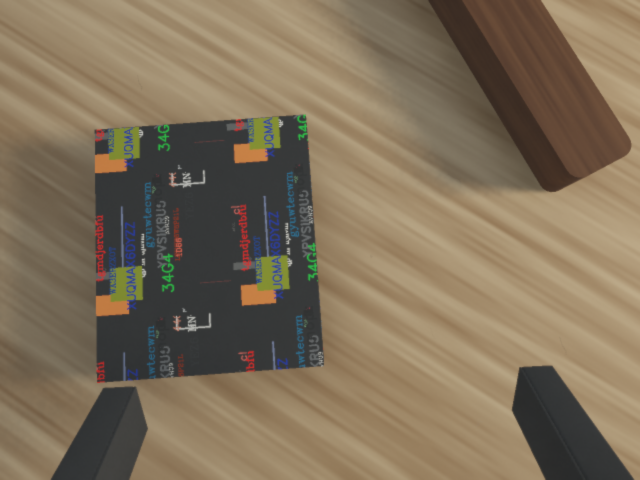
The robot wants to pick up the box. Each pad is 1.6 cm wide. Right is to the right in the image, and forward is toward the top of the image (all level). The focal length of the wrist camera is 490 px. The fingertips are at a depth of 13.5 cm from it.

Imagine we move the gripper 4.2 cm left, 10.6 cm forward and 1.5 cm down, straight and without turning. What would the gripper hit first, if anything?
Nothing

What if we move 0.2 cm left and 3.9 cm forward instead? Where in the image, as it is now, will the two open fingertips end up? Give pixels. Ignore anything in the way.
(142, 265) and (500, 247)
